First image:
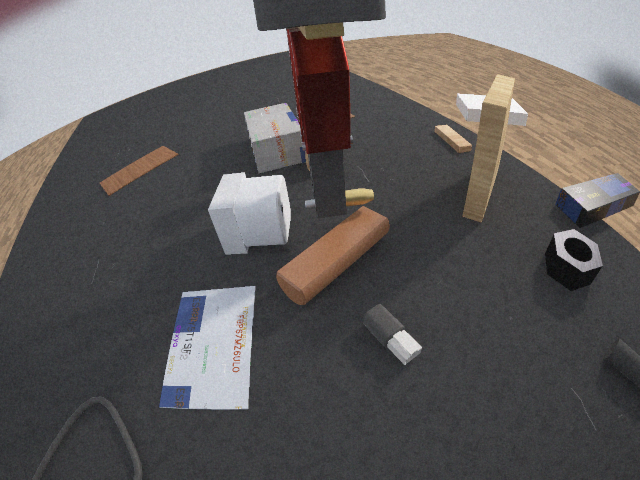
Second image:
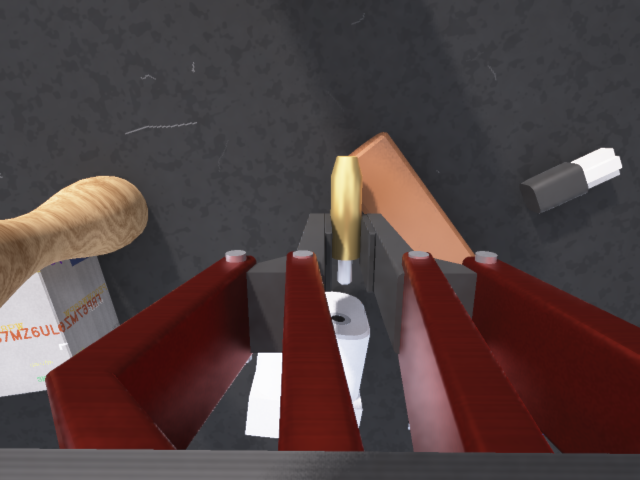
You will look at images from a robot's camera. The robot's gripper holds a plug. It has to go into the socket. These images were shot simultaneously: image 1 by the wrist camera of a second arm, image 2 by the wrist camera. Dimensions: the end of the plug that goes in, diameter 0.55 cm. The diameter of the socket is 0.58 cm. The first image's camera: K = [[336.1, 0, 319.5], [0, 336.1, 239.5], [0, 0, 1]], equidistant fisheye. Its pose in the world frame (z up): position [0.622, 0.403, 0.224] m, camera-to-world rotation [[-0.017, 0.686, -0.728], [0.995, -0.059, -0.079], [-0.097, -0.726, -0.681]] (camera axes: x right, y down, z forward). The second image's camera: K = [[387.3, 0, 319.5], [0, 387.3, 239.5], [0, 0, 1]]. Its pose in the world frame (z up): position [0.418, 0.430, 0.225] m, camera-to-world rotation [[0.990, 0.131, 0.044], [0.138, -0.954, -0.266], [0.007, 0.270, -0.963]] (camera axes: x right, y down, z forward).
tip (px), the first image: (305, 204)
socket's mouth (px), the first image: (282, 208)
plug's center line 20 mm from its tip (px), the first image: (333, 200)
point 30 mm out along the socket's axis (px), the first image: (324, 205)
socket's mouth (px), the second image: (338, 318)
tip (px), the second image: (344, 282)
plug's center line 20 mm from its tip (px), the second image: (345, 232)
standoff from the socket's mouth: 16.6 mm
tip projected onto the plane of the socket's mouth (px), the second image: (338, 321)
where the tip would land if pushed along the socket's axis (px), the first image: (281, 206)
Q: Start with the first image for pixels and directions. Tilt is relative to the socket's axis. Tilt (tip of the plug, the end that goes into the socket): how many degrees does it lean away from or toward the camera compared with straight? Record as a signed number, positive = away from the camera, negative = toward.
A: -6°
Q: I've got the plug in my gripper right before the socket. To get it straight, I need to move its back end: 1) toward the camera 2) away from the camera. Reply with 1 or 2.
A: 1
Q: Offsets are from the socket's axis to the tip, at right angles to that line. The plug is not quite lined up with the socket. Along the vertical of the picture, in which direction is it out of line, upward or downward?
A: Upward
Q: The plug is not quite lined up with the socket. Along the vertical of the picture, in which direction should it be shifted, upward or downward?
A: Downward
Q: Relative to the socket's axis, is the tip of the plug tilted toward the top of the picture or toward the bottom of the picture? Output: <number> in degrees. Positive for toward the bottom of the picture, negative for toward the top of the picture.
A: 5
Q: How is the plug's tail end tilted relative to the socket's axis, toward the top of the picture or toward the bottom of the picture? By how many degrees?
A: up, 5 degrees
